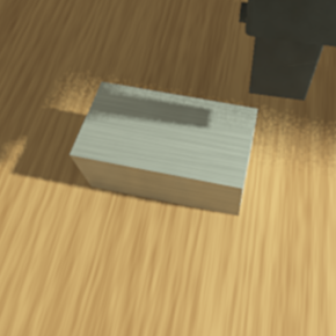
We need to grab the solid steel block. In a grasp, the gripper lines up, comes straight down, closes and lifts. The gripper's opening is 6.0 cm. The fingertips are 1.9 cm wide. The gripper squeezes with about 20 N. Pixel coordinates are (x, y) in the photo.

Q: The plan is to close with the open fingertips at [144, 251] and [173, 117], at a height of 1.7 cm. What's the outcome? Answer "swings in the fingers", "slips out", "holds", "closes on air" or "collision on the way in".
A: collision on the way in
